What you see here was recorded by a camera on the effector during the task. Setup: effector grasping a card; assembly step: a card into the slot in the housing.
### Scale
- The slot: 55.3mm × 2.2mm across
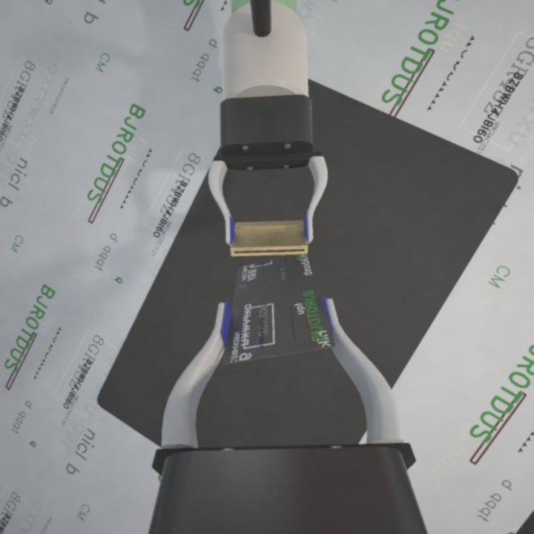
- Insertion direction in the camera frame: [0.02, -0.54, 0.84]
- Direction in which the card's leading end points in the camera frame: [0.00, -0.54, 0.84]
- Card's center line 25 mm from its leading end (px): (274, 280)
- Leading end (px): (273, 260)
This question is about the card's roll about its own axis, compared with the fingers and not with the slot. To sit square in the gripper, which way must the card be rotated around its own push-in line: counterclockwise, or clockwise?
It must be rotated clockwise, by 11 degrees.
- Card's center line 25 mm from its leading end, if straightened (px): (273, 280)
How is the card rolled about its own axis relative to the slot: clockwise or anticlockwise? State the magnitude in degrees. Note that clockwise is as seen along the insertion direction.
11 degrees anticlockwise
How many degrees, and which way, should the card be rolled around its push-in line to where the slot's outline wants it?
11° clockwise.
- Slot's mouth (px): (269, 251)
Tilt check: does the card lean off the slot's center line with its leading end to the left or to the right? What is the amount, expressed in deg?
1 degree left
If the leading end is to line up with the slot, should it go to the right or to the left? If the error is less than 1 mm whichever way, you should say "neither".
Left
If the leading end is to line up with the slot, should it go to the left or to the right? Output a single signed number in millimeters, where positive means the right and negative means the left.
-3.5
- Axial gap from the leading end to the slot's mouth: 14.0 mm
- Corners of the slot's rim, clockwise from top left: (234, 251), (304, 248), (304, 251), (234, 253)
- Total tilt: 1 degree
